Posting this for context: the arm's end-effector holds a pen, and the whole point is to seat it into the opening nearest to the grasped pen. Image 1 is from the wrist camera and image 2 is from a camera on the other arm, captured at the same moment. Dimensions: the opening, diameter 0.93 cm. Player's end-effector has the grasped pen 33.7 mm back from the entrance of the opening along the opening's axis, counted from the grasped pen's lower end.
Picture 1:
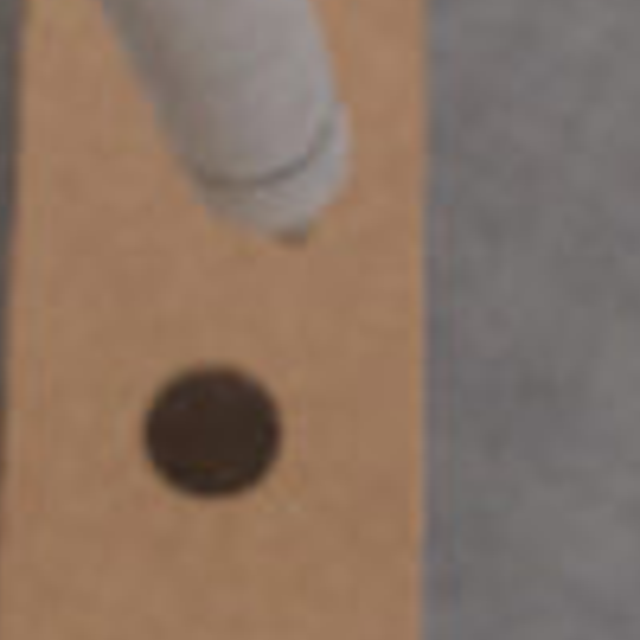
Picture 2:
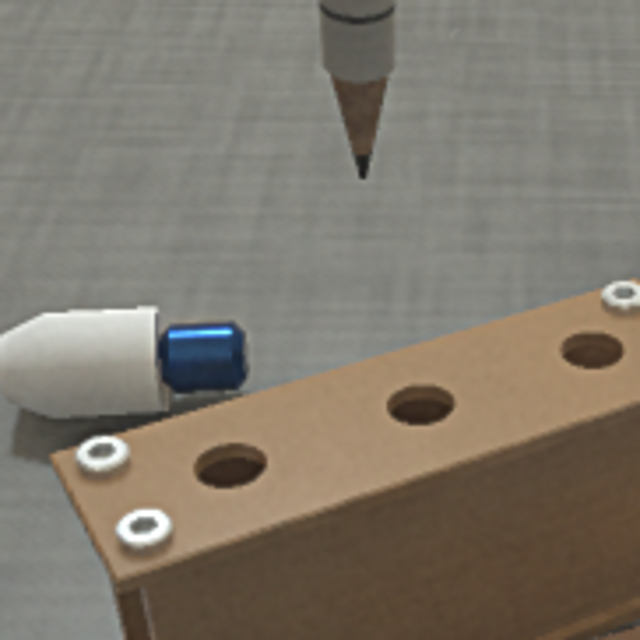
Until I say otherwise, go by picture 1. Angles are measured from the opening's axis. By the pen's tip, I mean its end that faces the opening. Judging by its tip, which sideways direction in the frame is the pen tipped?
Right

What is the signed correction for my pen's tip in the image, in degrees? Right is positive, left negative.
-6.9°

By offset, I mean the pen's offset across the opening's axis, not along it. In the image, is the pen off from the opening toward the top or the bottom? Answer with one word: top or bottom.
top

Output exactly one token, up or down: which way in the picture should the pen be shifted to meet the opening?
down

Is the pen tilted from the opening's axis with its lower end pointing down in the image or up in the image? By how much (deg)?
down, 0.6 degrees

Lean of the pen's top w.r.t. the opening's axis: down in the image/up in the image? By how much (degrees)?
up, 0.6 degrees
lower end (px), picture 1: (299, 240)
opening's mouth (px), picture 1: (212, 430)
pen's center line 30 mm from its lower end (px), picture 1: (230, 61)
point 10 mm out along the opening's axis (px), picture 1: (209, 396)
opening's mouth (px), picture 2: (420, 404)
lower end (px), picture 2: (363, 176)
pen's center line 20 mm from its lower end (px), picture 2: (358, 36)
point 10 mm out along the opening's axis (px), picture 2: (416, 344)
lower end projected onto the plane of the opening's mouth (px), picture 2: (381, 392)
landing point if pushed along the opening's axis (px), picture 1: (293, 380)
